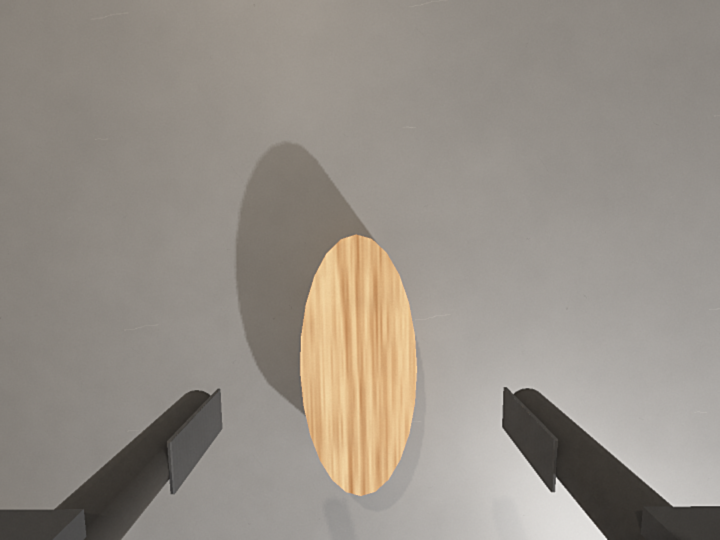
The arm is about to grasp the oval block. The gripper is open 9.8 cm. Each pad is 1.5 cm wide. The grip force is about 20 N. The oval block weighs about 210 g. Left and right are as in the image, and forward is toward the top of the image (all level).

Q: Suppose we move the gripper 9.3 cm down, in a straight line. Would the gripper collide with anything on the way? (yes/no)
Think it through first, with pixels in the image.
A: Path of the gripper's tip: (361, 407) to (361, 331)
Height above the table: 12.0 cm to 2.7 cm
Nothing is in the way.
Answer: no
